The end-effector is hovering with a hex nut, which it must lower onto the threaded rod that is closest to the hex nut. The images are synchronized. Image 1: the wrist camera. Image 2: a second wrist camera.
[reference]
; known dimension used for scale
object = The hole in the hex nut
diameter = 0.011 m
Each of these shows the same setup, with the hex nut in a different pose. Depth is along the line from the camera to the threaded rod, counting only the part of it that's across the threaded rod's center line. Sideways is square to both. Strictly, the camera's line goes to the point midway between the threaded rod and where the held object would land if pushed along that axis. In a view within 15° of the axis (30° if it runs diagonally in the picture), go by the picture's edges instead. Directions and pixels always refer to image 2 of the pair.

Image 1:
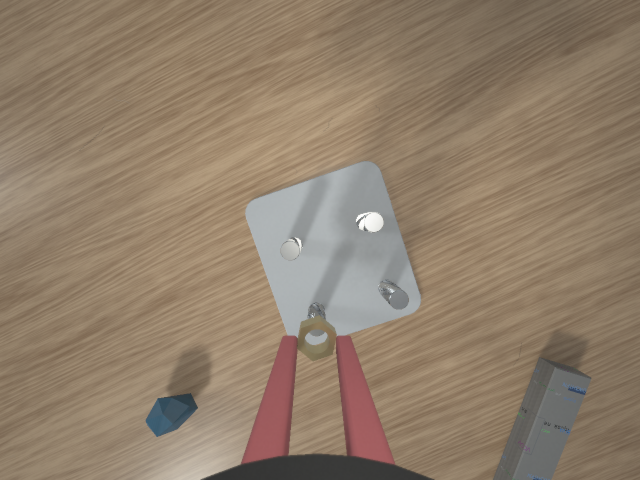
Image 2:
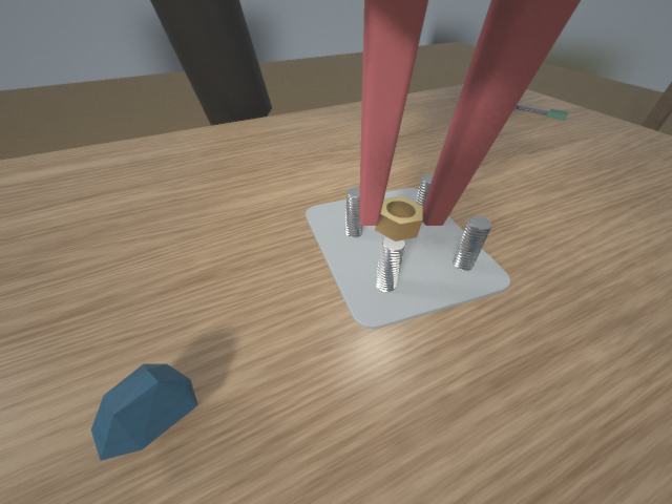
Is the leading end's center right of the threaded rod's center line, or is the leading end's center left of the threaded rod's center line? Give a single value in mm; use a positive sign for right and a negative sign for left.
-0.3

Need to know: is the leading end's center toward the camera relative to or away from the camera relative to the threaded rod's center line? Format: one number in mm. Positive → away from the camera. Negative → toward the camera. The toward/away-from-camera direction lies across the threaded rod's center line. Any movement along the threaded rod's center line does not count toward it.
-0.3

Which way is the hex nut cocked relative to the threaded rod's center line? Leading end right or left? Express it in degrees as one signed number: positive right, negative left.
-3

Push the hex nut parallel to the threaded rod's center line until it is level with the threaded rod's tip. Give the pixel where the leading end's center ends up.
(393, 242)

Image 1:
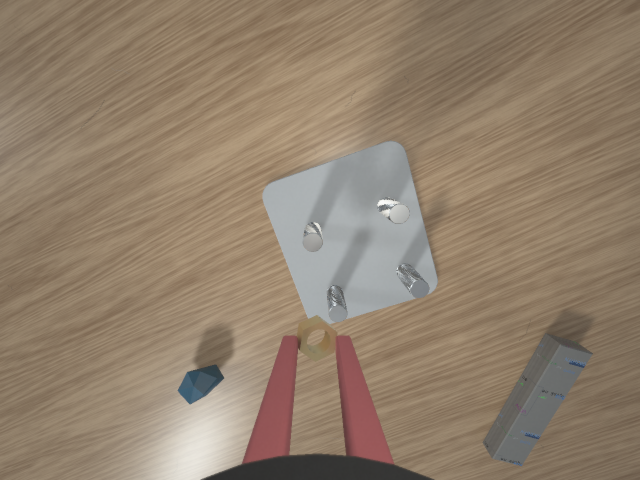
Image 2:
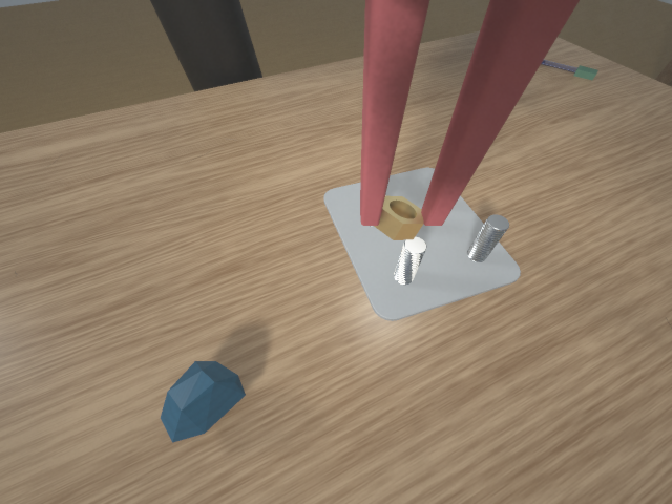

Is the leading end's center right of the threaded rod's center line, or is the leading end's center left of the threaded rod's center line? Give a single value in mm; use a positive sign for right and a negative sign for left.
-10.8

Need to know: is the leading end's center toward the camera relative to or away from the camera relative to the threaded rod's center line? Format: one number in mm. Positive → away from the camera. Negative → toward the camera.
-6.6

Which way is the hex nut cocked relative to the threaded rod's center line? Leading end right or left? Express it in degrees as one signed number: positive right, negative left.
-12

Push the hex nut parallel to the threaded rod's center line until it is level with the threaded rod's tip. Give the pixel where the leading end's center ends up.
(387, 248)
